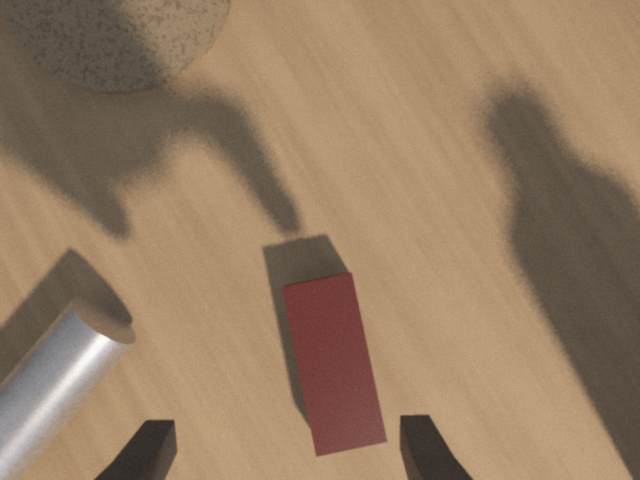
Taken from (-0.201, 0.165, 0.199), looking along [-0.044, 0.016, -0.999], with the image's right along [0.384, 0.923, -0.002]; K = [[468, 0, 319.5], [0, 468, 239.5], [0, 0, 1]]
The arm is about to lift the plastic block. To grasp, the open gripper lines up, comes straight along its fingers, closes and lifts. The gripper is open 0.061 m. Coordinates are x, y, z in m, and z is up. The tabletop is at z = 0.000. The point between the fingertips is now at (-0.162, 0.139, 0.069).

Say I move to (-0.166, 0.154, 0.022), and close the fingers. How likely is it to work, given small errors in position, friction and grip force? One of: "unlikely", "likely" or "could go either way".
unlikely

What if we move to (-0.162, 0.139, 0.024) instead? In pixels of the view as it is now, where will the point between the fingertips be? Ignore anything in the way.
(296, 389)

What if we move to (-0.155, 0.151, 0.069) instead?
(337, 441)
